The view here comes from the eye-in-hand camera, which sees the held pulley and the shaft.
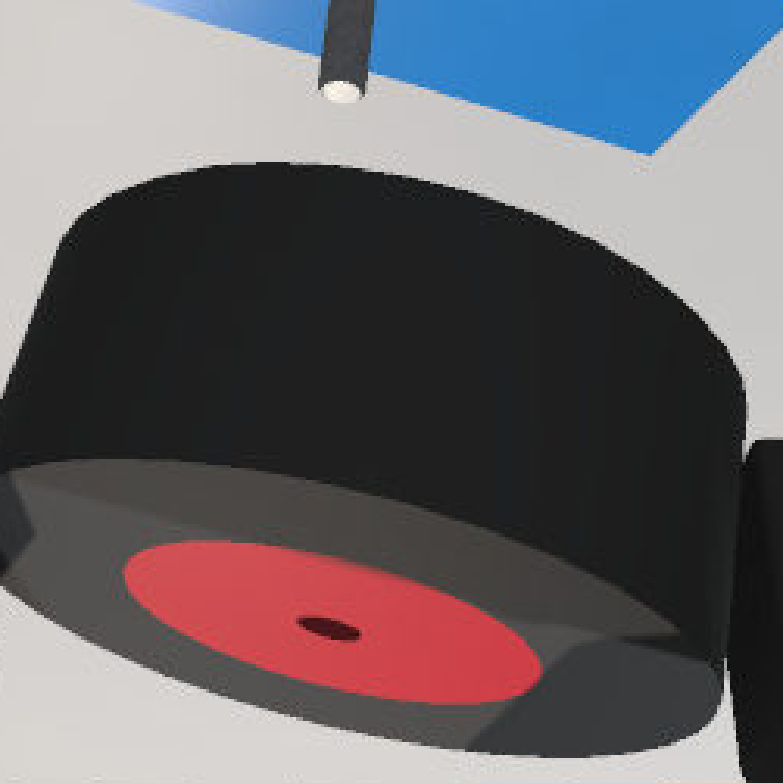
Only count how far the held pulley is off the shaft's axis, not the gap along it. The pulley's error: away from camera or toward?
Toward the camera.
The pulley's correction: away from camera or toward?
Away from the camera.
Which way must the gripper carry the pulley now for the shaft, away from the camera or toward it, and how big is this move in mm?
Away from the camera, 3.0 mm.
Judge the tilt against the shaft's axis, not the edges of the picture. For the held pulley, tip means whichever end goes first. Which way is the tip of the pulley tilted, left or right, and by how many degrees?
Right, 7 degrees
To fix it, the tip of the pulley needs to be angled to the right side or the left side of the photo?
It needs to be angled to the left side.
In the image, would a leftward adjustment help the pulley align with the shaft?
Yes
